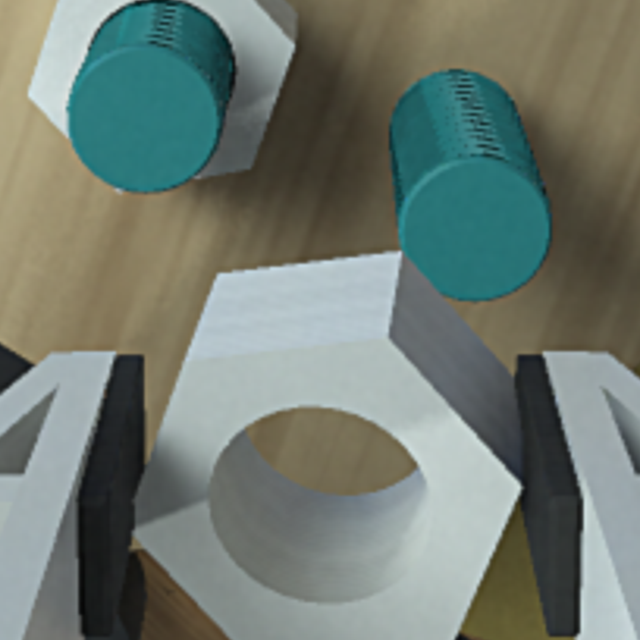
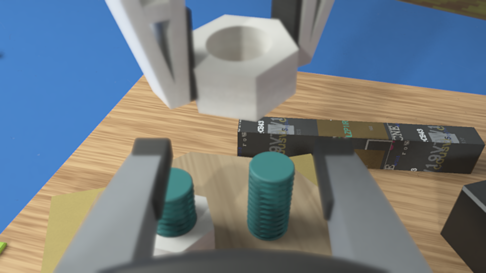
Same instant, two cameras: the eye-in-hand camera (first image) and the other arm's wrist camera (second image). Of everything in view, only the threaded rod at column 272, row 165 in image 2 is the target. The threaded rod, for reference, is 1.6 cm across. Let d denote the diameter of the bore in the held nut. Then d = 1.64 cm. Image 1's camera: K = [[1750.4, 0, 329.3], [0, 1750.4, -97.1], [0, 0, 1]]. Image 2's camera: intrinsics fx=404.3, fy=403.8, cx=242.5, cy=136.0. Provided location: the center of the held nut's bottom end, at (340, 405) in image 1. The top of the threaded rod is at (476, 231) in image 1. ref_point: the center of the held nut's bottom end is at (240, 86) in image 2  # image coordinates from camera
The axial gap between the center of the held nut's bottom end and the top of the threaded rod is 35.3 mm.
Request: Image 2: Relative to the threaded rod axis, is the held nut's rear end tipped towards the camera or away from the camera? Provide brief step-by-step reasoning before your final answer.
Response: Leading end at (240, 86)
10 mm back along its center line: (239, 55)
If it were straight, that would be at (241, 52)
The difference has a component of 2.3 px towards the camera
At about 1.79 px/mm, that's 2.3 / 1.79 = 1.3 mm
Its rear end leans asin(1.3 / 10) = 7° that way, so its leading end points away from the camera
So: towards
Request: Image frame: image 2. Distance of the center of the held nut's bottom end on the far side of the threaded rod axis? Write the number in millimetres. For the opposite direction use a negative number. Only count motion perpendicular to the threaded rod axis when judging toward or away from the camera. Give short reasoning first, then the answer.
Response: Image 2: leading end at (240, 86), threaded rod at (272, 165)
Image 1: leading end at (340, 405), threaded rod at (476, 231)
Let g be the gap along the axis, d the offset away from image 2's camera, and s the offset to the right in image 2
s ≈ -10.6 mm
In image 2 it looks 20.2 mm out along the axis: 0.75 g + 0.66 d + 0.03 s = 20.2
In image 1 it looks 11.2 mm out along the axis: 0.38 g - 0.59 d + 0.71 s = 11.2
Solving: g = 35.3 mm, d = -9.0 mm
So: -9.0
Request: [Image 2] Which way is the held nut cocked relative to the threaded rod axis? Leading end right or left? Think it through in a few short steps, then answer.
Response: Leading end at (240, 86)
10 mm back along its center line: (239, 55)
If it were straight, that would be at (241, 52)
The difference has a component of 1.9 px left
At about 3.96 px/mm, that's 1.9 / 3.96 = 0.5 mm
Its rear end leans asin(0.5 / 10) = 3° that way, so its leading end points right
So: right
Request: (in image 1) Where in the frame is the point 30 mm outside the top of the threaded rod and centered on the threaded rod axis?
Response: (505, 369)
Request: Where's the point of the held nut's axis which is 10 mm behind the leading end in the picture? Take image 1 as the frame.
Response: (325, 478)
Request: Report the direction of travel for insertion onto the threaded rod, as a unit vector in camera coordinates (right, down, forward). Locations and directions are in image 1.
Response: [0.00, -0.20, 0.98]
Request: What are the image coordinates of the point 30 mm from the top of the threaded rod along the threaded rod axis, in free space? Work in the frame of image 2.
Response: (278, 88)
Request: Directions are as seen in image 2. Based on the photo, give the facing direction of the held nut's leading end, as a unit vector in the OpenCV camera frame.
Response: [0.04, 0.71, 0.70]
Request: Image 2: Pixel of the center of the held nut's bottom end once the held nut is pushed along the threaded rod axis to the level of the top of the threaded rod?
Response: (239, 181)
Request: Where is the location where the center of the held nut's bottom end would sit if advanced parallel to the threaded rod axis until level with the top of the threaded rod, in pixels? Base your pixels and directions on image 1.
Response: (338, 237)
